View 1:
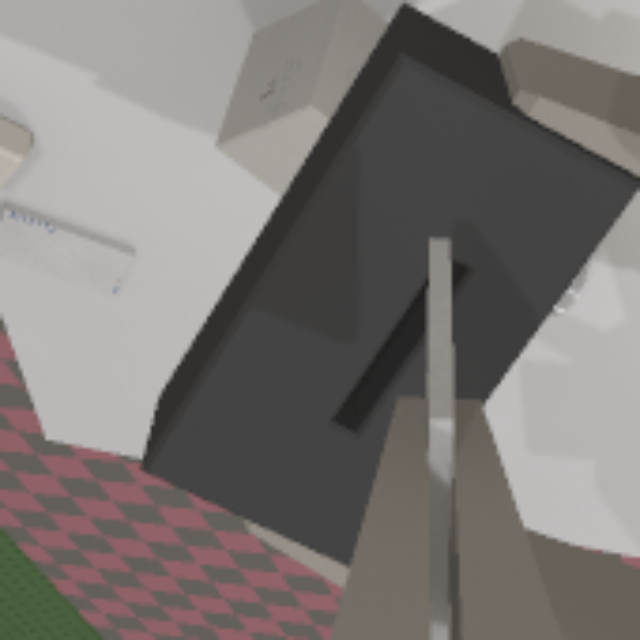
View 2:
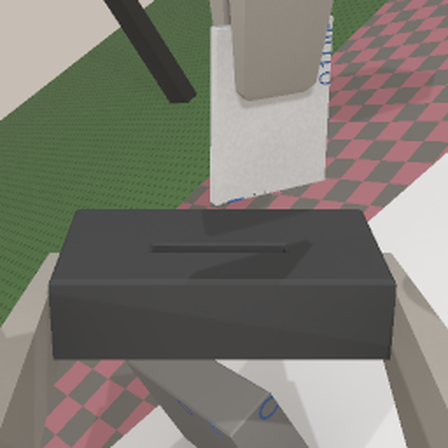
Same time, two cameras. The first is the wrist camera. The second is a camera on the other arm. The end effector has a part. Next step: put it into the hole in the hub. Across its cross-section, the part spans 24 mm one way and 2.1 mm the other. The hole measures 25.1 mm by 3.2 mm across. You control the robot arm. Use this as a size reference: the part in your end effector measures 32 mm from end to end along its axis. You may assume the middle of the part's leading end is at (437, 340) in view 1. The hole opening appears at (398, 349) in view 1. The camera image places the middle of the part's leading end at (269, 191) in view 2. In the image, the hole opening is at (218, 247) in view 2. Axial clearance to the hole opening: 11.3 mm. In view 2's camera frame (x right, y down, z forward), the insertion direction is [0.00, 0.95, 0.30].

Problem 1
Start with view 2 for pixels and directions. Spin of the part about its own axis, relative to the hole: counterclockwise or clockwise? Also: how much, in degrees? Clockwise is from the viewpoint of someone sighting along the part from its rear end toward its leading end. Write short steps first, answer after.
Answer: Across its leading end, its midline runs from (213, 204) to (320, 179)
Matched to the hole, that would run from (204, 191) to (334, 191)
So it's rolled about 29° counterclockwise
Final answer: 29 deg counterclockwise
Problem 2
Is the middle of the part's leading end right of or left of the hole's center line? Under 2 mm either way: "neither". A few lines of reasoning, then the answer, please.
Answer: Leading end at (269, 191), hole at (218, 247)
Gap along the axis ≈ 11.3 mm
Pushed straight in, it lands at (267, 246)
Its miss has a component of 48.6 px right
Scale that way ≈ 5.29 px/mm
Offset = 48.6 / 5.29 = 9.2 mm
Final answer: Right
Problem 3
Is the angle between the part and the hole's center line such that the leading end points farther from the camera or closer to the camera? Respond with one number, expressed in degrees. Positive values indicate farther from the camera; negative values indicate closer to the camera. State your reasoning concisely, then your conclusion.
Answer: Leading end at (269, 191)
10 mm back along its center line: (270, 140)
If it were straight, that would be at (270, 140)
The difference has a component of 0.1 px farther from the camera
At about 1.89 px/mm, that's 0.1 / 1.89 = 0.1 mm
Its rear end leans asin(0.1 / 10) = 1° that way, so its leading end points closer to the camera
Final answer: -1
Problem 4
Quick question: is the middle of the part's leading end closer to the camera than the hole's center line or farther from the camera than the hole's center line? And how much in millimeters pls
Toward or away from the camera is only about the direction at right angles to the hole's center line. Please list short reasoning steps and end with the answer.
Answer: View 2: leading end at (269, 191), hole at (218, 247)
View 1: leading end at (437, 340), hole at (398, 349)
Let g be the gap along the axis, d the offset away from view 2's camera, and s the offset to the right in view 2
s ≈ 9.2 mm
In view 2 it looks 10.4 mm out along the axis: 0.88 g + 0.47 d - 0.02 s = 10.4
In view 1 it looks 4.0 mm across the axis (right is positive): -0.85 d + 0.53 s = 4.0
Solving: g = 11.5 mm, d = 1.0 mm
Final answer: 1.0 mm farther
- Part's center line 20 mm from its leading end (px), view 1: (438, 455)
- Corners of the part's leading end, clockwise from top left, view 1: (429, 237), (450, 237), (444, 437), (424, 437)
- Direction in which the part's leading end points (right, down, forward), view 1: [0.01, -0.40, 0.91]
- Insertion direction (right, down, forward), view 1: [0.01, -0.41, 0.91]
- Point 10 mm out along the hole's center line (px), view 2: (219, 199)
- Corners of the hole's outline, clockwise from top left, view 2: (153, 243), (284, 243), (286, 251), (152, 251)
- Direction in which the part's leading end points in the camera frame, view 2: [0.00, 0.95, 0.30]
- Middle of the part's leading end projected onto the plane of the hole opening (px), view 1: (436, 284)
